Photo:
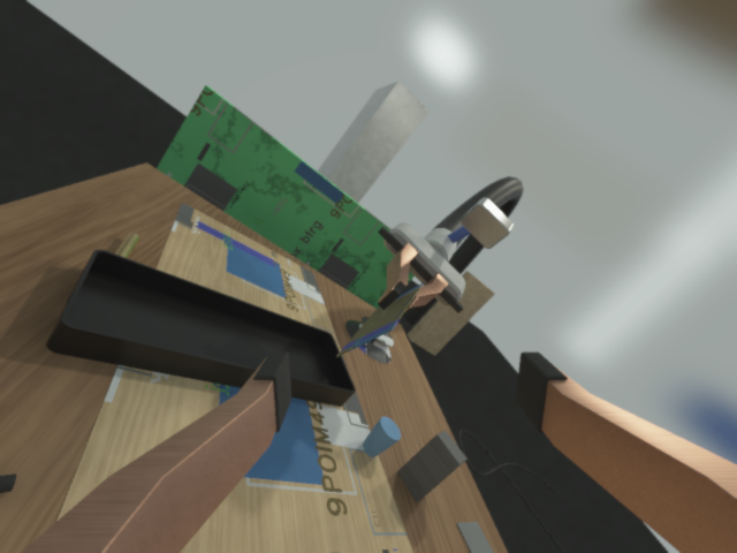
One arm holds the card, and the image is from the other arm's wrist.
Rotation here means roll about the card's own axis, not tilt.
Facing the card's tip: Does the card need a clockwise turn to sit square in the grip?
No
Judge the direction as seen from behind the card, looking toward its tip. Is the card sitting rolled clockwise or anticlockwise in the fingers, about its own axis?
Anticlockwise
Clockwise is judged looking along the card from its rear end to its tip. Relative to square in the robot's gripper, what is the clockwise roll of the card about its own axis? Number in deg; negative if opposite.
-12
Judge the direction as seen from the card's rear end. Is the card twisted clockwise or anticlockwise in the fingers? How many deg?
Anticlockwise, 12°
